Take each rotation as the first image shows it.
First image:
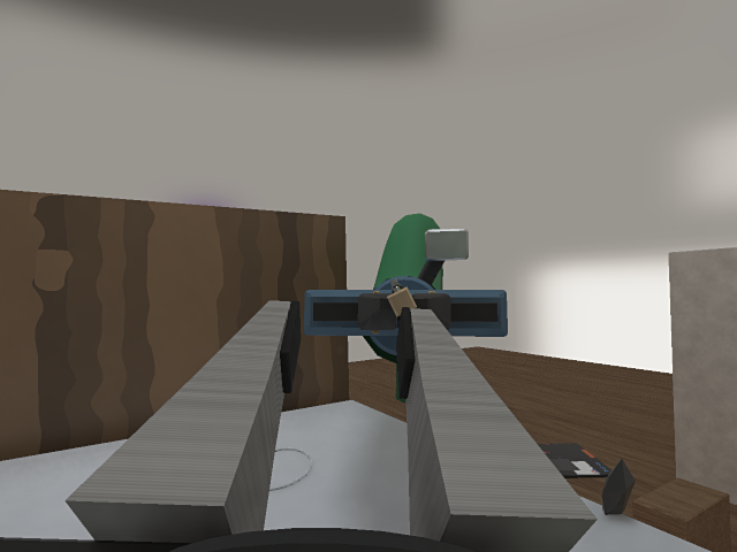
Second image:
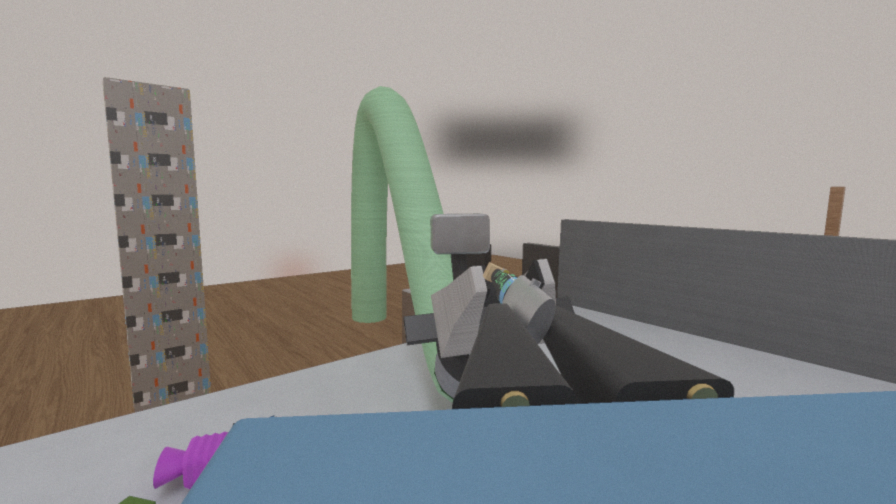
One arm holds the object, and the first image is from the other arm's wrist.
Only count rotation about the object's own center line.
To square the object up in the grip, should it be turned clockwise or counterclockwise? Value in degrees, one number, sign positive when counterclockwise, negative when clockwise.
-26
